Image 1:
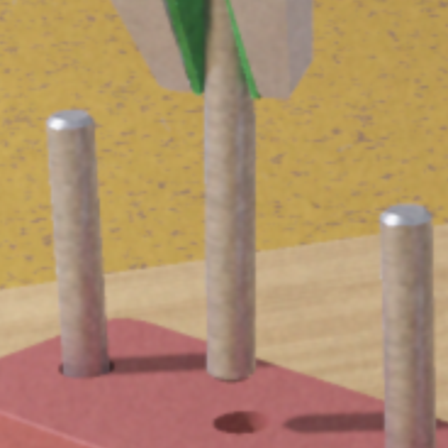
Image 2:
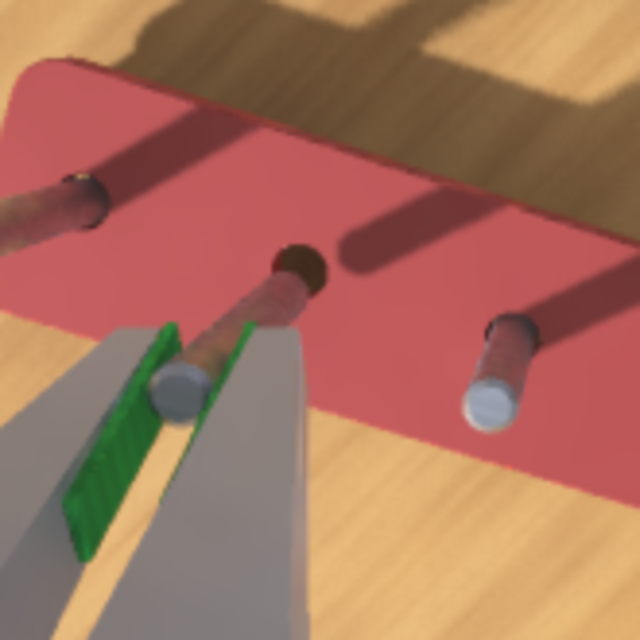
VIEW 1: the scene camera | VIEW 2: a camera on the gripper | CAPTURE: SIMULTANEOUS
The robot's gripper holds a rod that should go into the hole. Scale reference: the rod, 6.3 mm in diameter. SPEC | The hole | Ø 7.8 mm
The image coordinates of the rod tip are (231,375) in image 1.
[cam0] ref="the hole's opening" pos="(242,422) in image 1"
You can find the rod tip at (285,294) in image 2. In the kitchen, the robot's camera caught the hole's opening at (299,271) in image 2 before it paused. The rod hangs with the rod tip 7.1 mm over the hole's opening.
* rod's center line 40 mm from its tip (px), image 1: (229,75)
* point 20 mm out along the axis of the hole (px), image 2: (263,299)
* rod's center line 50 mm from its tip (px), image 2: (185,390)
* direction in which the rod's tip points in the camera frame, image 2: [-0.08, -0.17, 0.98]
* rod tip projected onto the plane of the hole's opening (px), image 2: (297,284)
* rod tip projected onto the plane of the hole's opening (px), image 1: (234,426)
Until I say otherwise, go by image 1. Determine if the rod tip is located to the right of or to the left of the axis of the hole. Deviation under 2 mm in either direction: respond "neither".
neither
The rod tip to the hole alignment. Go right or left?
right
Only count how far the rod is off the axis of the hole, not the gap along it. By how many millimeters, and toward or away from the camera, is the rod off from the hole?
1.4 mm toward the camera.
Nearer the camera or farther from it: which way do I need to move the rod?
Farther from it.
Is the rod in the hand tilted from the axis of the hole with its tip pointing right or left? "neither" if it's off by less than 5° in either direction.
neither
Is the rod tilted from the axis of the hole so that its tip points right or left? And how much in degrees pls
left, 2°
